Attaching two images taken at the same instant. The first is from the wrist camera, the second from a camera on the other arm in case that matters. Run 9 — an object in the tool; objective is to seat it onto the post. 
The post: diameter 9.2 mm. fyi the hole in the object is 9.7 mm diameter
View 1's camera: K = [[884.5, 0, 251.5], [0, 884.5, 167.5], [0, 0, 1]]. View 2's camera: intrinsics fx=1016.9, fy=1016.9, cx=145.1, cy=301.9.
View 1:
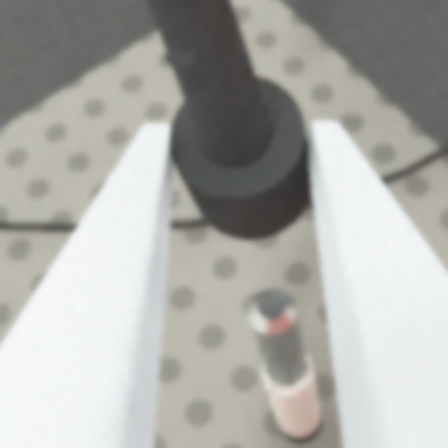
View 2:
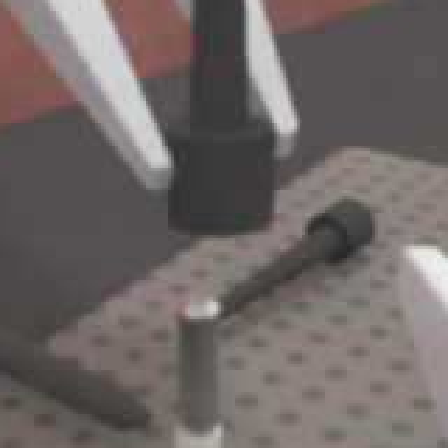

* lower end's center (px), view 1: [253, 183]
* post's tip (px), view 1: [271, 307]
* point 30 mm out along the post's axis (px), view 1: [252, 232]
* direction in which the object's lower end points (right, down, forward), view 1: [0.14, 0.41, 0.90]
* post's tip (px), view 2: [198, 299]
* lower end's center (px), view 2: [221, 220]
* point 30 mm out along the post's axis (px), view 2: [198, 171]
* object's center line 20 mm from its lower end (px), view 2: [220, 118]
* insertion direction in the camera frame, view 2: [0.03, 0.86, 0.50]
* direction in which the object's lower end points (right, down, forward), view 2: [0.04, 0.92, 0.39]
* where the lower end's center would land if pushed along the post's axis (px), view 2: [219, 327]
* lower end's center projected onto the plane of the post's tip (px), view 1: [268, 247]
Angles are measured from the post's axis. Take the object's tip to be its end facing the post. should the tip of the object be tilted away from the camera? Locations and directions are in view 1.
no
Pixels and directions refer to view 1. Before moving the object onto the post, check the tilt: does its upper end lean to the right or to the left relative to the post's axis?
left
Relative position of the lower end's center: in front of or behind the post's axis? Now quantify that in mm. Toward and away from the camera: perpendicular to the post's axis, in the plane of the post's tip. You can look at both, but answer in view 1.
12.1 mm behind
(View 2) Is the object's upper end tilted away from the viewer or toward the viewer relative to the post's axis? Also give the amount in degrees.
7° away
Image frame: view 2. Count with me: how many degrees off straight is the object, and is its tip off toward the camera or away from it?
7 degrees, toward the camera.
